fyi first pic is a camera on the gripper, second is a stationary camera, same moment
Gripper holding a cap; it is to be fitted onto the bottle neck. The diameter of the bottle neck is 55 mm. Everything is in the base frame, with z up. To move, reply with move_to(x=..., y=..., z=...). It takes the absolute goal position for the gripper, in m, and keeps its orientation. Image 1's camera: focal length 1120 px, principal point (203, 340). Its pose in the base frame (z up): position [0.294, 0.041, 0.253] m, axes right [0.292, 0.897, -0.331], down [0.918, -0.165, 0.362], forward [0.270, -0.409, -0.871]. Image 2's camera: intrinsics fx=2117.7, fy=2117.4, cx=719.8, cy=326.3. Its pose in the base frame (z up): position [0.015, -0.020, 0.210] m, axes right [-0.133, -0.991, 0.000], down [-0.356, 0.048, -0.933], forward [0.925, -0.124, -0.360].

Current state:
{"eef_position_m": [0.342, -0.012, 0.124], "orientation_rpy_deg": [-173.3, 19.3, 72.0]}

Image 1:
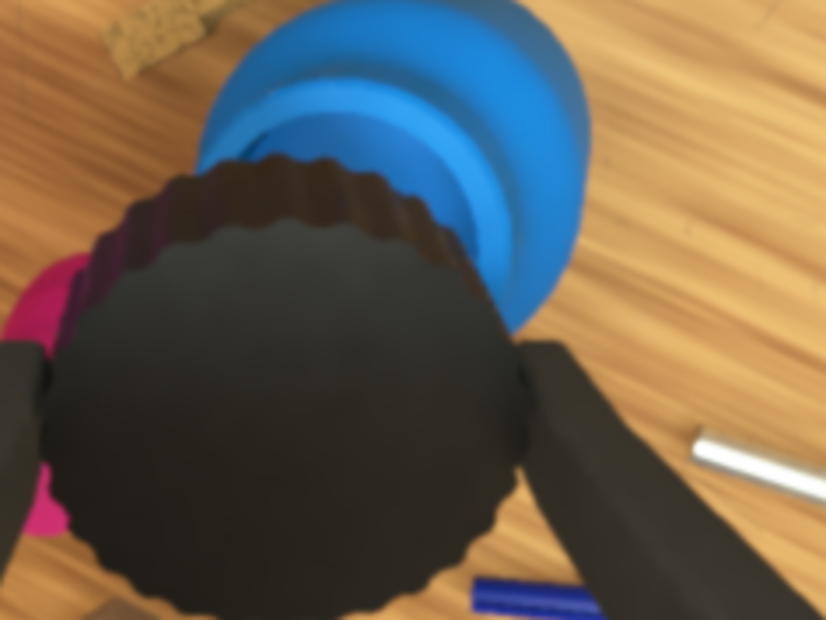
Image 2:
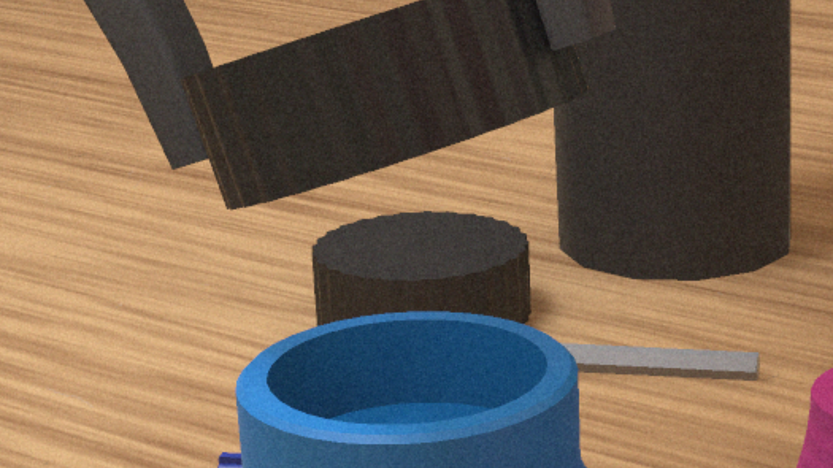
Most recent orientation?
[-173.3, 19.3, 72.0]
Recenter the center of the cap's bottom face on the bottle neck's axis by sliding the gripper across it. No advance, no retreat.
move_to(x=0.337, y=-0.010, z=0.124)
